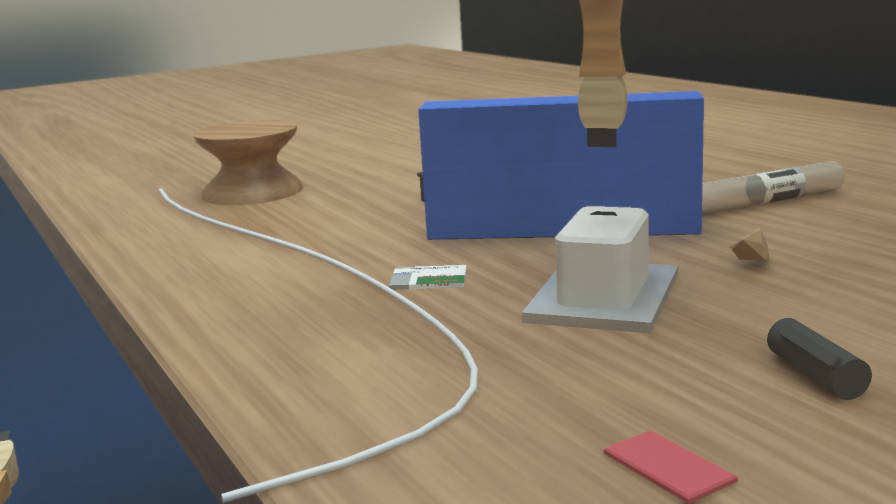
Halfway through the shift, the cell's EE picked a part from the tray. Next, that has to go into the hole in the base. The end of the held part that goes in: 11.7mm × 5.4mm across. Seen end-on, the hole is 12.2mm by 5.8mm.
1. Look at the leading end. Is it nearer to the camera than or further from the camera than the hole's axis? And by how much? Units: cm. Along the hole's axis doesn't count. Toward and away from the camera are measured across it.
0.00 cm

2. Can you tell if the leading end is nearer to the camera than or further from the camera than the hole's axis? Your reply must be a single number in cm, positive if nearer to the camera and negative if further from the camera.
0.00
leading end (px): (603, 145)
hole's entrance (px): (604, 213)
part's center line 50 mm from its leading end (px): (601, 16)
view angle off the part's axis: 78°
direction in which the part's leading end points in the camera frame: [0.06, 0.95, 0.30]
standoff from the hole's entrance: 2.77 cm
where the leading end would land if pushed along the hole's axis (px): (604, 213)
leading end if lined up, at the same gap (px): (603, 145)
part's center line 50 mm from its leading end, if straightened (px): (601, 16)
